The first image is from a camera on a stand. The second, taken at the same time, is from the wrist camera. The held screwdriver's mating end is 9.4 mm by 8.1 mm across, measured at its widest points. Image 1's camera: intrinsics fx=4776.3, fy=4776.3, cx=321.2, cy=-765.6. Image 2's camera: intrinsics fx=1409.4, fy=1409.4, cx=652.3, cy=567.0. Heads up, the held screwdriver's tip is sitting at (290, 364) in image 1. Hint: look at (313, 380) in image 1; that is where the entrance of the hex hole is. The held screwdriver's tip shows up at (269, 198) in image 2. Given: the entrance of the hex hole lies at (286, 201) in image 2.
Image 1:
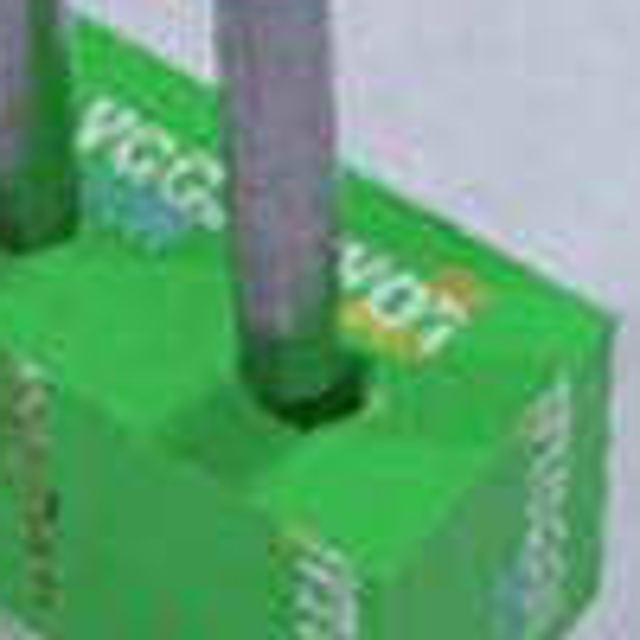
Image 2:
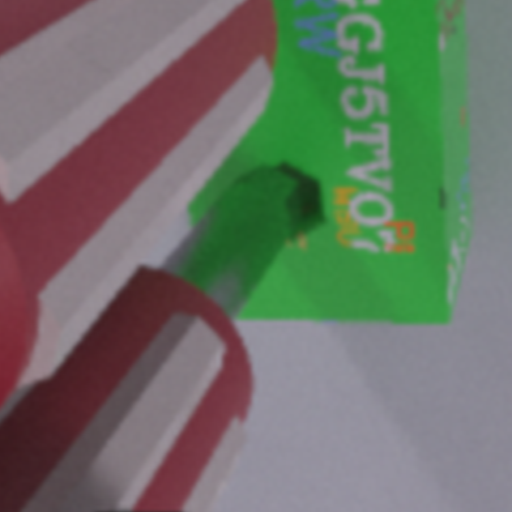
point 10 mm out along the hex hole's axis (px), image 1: (313, 302)
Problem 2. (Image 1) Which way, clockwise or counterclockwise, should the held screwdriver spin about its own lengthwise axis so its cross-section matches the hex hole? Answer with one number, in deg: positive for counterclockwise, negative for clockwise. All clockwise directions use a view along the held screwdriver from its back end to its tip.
0
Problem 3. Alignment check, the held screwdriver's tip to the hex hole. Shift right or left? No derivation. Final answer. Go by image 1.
right
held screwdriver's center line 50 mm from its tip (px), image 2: (159, 344)
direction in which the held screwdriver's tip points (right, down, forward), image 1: [0.03, 0.78, 0.62]
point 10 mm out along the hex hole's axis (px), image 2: (271, 226)
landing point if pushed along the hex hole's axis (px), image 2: (273, 192)
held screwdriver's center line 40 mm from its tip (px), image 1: (274, 37)
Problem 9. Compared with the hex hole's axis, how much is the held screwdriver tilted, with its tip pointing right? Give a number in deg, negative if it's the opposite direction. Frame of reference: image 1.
1
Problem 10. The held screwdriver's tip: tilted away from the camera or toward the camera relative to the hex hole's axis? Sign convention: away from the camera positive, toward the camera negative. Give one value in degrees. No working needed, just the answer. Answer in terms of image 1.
0
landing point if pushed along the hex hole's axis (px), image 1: (291, 385)
